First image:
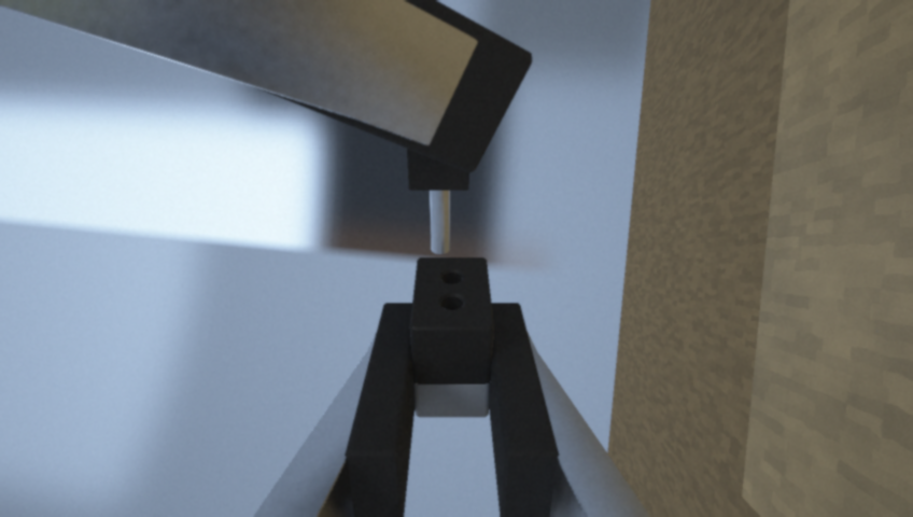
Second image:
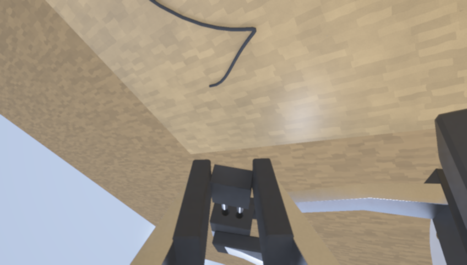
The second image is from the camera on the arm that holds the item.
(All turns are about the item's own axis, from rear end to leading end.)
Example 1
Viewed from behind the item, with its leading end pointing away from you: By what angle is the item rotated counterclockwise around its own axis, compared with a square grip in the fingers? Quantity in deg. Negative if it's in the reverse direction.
-13
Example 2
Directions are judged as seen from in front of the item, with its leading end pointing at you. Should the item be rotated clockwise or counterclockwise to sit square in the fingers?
clockwise
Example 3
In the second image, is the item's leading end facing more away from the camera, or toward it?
away
